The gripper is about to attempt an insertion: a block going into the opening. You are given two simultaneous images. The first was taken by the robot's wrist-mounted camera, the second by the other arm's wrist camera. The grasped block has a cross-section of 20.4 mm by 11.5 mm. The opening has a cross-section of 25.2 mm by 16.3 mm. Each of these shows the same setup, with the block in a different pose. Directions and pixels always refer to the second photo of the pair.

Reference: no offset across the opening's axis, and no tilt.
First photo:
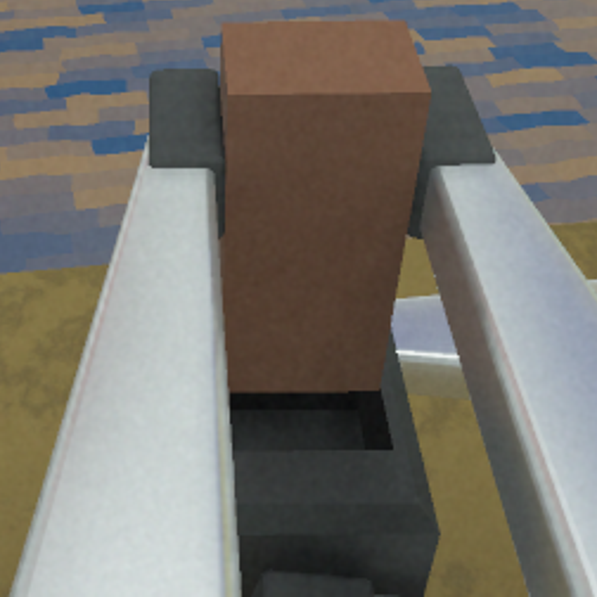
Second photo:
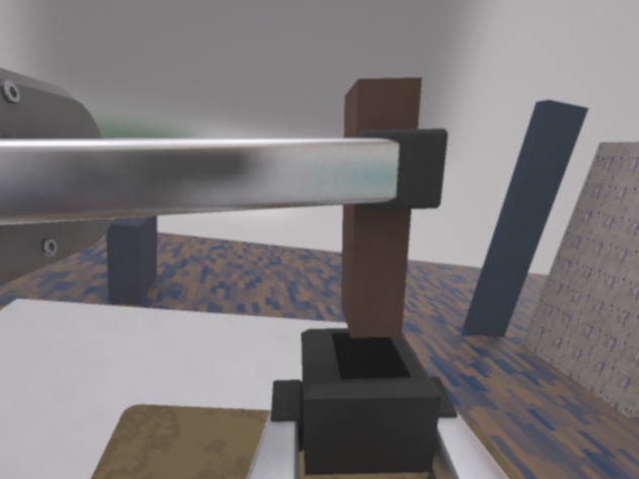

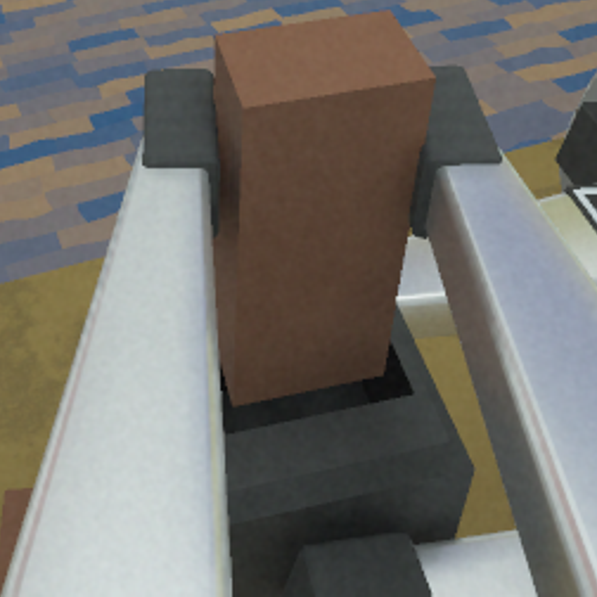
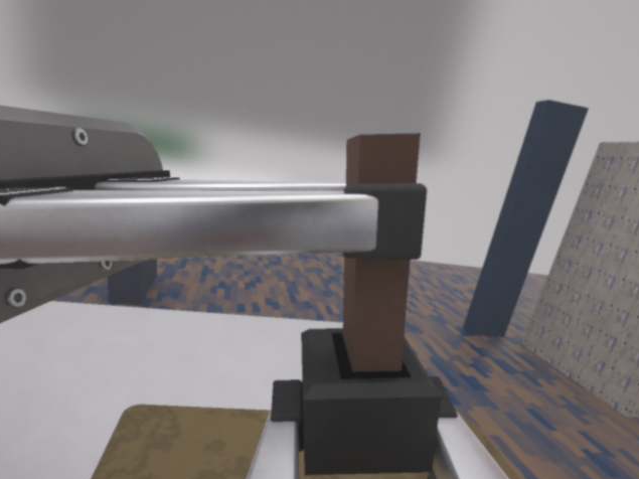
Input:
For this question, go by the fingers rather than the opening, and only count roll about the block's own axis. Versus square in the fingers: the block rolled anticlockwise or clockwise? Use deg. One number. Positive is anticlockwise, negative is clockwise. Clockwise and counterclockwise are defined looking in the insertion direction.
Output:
11
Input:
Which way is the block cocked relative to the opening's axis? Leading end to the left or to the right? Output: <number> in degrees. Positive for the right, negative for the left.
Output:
0
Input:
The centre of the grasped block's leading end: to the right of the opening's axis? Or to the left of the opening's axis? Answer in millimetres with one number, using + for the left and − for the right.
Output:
-0.6
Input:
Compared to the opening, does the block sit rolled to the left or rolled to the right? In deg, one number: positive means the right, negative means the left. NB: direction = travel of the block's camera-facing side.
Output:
0
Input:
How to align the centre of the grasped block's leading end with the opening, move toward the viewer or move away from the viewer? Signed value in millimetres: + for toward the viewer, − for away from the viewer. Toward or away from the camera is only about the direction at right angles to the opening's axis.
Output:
0.7
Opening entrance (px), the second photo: (366, 352)
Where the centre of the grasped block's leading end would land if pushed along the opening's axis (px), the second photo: (369, 351)
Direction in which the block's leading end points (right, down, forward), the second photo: [0.02, 0.94, 0.35]

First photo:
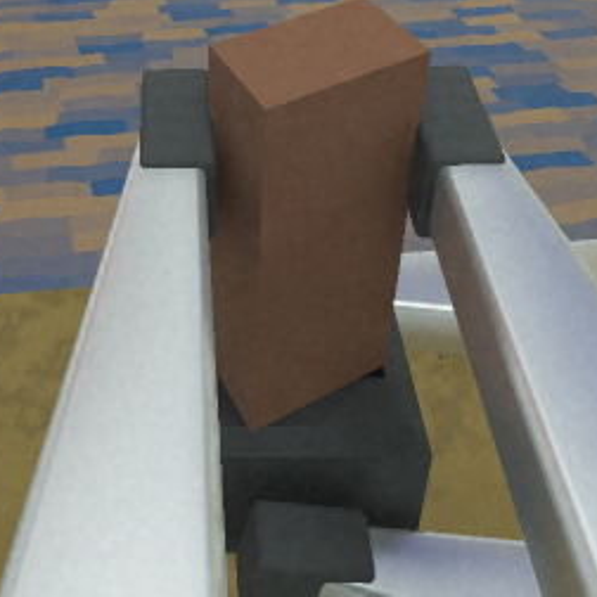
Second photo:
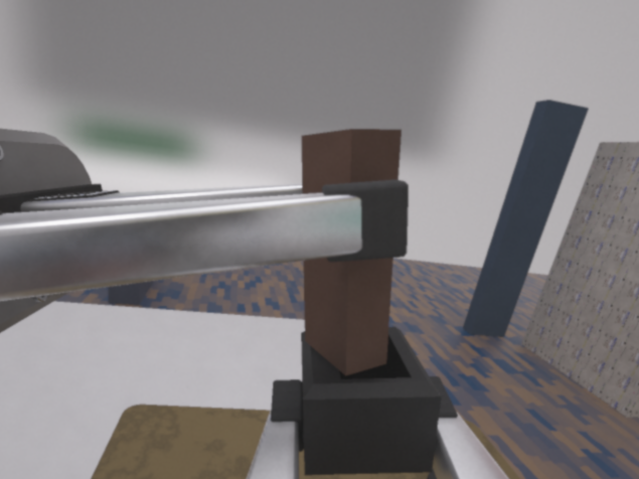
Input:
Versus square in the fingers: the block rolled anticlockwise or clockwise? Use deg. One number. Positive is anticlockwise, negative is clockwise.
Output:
26
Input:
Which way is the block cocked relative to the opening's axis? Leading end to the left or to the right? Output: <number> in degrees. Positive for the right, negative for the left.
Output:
0
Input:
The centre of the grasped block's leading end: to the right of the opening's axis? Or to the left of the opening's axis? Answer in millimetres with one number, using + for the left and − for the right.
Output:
6.1
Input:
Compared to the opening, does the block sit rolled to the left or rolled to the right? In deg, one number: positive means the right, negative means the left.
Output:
26
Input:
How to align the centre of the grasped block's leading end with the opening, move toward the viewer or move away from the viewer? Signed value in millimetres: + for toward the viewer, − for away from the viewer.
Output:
-2.0
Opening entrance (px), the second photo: (366, 352)
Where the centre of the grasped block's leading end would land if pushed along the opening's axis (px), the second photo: (342, 354)
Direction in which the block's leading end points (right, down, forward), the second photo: [0.02, 0.94, 0.35]
